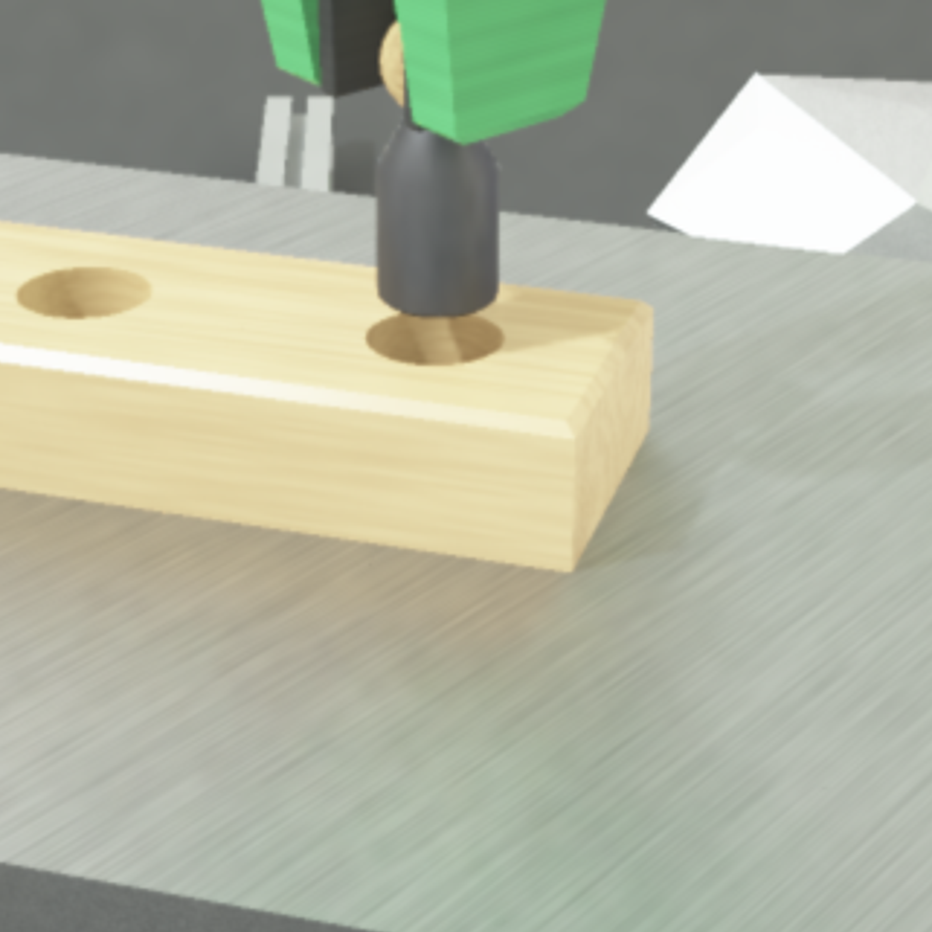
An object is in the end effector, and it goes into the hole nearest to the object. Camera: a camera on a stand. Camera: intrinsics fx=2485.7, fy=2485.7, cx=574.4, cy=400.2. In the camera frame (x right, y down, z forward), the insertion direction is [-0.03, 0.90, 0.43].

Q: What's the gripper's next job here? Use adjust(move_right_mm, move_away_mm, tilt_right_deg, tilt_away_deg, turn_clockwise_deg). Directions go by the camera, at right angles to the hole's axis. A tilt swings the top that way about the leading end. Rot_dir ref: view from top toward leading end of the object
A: adjust(-0.3, 0.2, 0, 0, 0)
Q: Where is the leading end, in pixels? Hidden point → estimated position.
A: x=437, y=296
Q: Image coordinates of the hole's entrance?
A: x=435, y=337
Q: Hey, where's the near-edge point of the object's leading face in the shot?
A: x=437, y=318
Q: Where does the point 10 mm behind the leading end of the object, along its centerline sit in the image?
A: x=437, y=201
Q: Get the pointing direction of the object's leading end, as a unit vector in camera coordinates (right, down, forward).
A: [-0.02, 0.91, 0.42]
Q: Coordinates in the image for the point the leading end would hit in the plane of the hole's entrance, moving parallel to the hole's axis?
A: x=437, y=338
